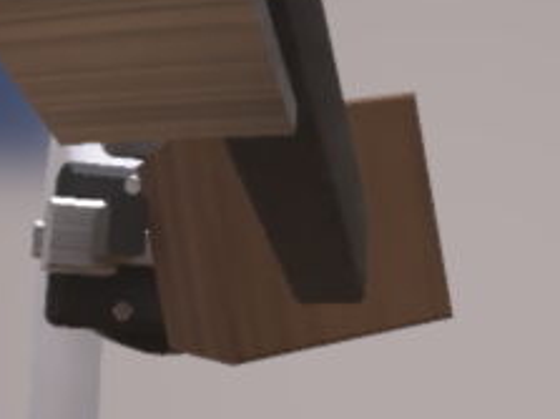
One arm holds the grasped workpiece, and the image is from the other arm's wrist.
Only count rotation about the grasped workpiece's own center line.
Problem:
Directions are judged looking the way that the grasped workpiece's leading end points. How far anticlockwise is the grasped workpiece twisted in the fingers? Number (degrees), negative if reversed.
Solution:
-15.3
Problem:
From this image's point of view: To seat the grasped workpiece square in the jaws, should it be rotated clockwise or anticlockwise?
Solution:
Clockwise
